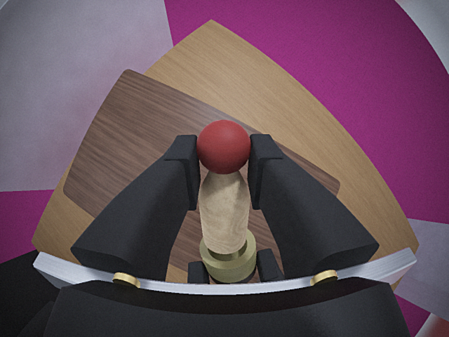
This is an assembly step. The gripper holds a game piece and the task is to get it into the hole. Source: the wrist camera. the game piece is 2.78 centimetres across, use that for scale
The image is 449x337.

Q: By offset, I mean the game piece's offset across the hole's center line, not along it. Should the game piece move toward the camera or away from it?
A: away
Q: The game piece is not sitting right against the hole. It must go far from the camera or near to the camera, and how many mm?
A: Far from the camera, by 2 mm.
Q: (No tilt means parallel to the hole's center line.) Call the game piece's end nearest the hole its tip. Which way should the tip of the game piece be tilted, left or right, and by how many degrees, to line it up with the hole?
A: Right, 7 degrees
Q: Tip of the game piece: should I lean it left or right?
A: Right.
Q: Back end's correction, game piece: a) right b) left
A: b
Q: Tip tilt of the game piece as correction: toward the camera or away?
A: As correction, the tip should be tilted 2° toward the camera.
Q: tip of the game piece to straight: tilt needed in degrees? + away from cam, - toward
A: -2°
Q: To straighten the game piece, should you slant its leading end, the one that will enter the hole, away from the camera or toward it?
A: toward
